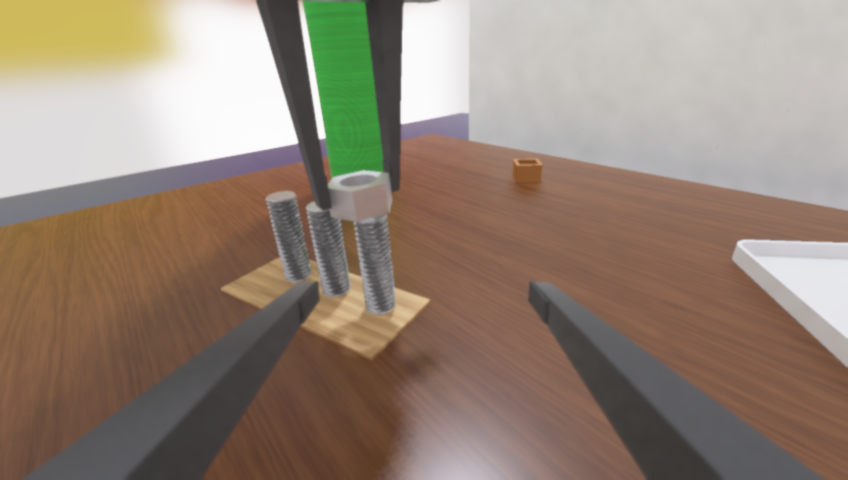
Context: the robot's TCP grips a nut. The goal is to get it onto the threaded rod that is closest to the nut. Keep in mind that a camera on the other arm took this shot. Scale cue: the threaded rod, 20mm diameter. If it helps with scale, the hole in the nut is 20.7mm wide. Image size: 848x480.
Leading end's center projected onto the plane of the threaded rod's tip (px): (363, 216)
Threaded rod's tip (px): (370, 215)
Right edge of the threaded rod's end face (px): (385, 213)
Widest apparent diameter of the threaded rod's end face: 32 px
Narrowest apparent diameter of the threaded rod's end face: 12 px
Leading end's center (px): (362, 209)
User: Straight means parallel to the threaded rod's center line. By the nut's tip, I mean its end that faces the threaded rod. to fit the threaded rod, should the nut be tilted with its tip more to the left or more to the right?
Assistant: left
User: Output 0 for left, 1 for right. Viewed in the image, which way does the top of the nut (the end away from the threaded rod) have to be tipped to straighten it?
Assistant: 1
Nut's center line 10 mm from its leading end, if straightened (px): (360, 192)
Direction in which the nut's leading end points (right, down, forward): [0.08, 0.89, 0.44]
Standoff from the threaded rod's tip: 5 mm
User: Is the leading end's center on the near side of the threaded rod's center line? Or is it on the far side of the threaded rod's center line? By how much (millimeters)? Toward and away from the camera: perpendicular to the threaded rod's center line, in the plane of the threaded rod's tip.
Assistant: 0 mm
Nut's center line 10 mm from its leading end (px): (360, 192)
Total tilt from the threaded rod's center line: 2.1°
